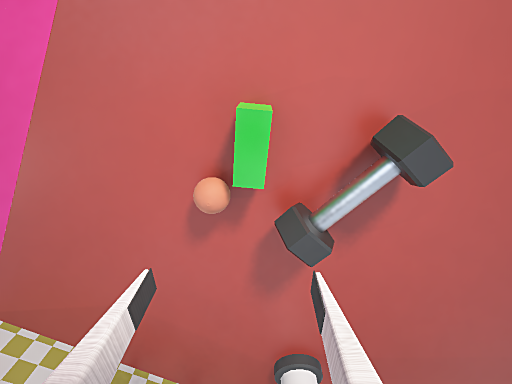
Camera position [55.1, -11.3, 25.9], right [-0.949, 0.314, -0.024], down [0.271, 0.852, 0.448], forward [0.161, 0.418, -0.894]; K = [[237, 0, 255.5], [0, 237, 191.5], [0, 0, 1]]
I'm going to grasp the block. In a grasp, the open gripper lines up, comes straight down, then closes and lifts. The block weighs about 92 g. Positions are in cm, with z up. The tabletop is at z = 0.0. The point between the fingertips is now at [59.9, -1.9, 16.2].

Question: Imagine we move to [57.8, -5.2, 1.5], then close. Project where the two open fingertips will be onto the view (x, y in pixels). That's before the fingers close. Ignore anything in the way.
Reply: [213, 144] and [298, 144]

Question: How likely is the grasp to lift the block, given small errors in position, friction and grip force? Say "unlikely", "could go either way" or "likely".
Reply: likely

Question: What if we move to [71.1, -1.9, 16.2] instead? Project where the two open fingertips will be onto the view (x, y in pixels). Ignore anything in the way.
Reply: [0, 315] and [137, 318]

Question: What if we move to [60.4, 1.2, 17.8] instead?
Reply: [161, 340] and [320, 344]

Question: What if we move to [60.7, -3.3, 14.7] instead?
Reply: [140, 245] and [288, 247]

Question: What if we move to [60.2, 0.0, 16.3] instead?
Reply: [163, 302] and [312, 305]

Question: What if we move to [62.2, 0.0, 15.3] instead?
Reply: [142, 295] and [280, 298]

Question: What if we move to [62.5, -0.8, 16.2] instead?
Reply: [124, 300] and [271, 302]

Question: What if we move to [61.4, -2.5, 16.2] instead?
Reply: [124, 276] and [281, 278]

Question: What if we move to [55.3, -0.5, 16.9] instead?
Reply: [236, 289] and [406, 292]
